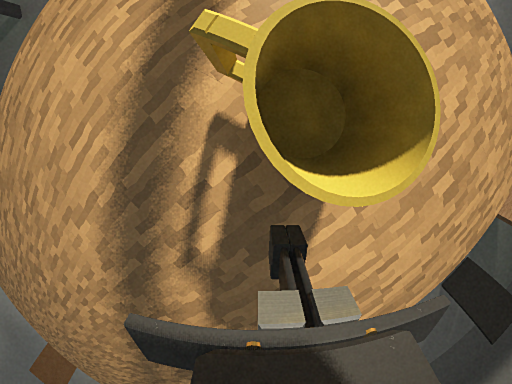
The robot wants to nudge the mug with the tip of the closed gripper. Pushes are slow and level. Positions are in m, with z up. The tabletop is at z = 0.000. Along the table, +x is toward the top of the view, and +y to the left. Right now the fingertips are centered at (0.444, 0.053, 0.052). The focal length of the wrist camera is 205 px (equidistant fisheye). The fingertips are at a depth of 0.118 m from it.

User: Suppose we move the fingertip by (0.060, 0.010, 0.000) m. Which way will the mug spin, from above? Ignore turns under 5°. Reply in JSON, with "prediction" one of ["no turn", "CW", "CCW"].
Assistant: {"prediction": "CW"}
